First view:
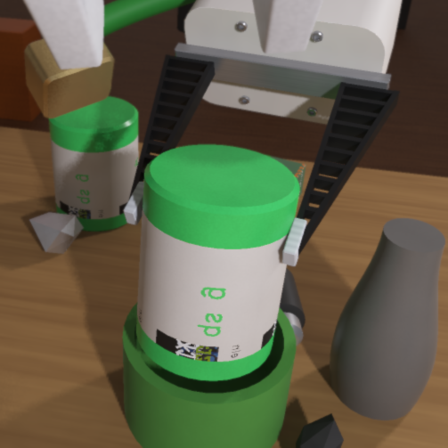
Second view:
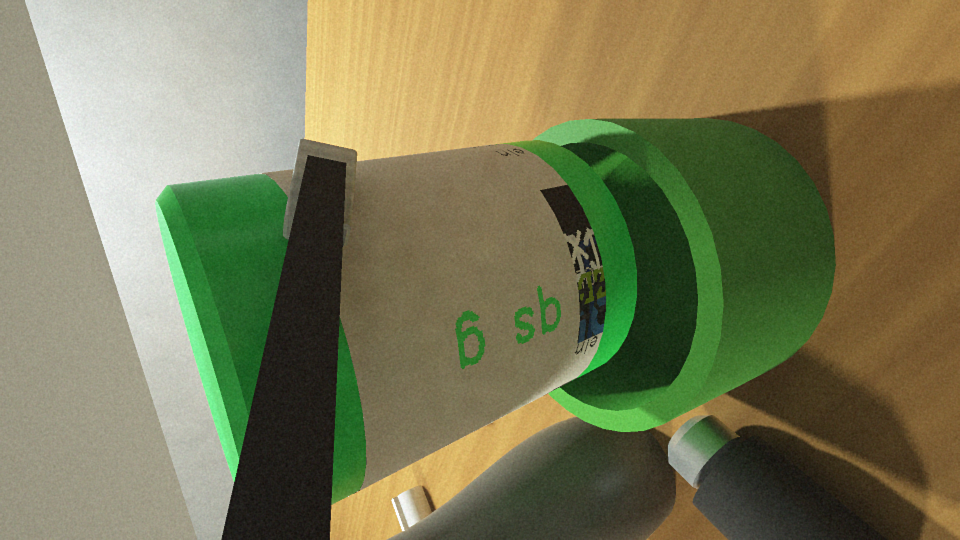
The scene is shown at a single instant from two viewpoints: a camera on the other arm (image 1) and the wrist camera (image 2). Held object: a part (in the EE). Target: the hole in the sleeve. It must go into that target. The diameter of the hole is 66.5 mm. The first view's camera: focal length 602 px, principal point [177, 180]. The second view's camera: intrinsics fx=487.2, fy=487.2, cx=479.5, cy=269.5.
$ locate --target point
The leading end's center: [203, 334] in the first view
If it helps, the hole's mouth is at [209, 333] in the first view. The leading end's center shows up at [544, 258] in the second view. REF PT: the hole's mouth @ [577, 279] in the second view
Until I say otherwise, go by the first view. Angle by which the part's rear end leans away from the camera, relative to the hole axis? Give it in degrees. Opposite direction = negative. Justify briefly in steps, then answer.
If it were straight, the part would be seen about 46° from end-on
It's seen about 50° from end-on
Its rear end leans 50 - 46 = 4° further from the camera, so its leading end points nearer to the camera
Answer: +4
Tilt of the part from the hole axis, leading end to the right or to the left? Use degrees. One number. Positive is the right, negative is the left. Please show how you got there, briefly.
Leading end at [203, 334]
50 mm back along its center line: [215, 234]
If it were straight, that would be at [210, 239]
The difference has a component of 4.4 px to the right
At about 2.56 px/mm, that's 4.4 / 2.56 = 1.7 mm
Its rear end leans asin(1.7 / 50) = 2° that way, so its leading end points to the left
Answer: -2
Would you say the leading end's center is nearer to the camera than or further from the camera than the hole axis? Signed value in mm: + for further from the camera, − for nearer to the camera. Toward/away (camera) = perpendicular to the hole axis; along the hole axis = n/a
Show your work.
The first view: leading end at [203, 334], hole at [209, 333]
The second view: leading end at [544, 258], hole at [577, 279]
Let g be the gap along the axis, d the offset away from the first view's camera, and s the offset to the right in the first view
s ≈ -2.3 mm
In the first view it looks -0.8 mm out along the axis: 0.72 g + 0.7 d = -0.8
In the second view it looks 6.7 mm out along the axis: 0.74 g - 0.46 d + 0.49 s = 6.7
Solving: g = 6.0 mm, d = -7.3 mm
Answer: -7.3
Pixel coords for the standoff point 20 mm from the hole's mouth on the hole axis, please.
[211, 298]
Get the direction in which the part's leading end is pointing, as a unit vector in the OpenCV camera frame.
[-0.07, 0.90, 0.43]
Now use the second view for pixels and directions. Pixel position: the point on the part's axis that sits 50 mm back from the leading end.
[356, 316]
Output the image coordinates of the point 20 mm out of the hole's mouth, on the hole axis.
[513, 294]
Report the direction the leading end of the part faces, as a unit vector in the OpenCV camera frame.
[0.80, -0.24, 0.55]
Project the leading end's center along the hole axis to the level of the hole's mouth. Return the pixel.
[562, 255]
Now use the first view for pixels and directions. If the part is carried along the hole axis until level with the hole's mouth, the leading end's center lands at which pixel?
[203, 344]
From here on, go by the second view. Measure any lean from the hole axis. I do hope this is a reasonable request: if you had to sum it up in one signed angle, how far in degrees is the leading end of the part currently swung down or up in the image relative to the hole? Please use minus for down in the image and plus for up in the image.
+5°
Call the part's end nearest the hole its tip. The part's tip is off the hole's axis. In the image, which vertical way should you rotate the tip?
Down
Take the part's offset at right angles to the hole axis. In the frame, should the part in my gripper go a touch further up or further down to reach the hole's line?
down
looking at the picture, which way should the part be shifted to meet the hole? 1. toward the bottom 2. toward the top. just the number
1
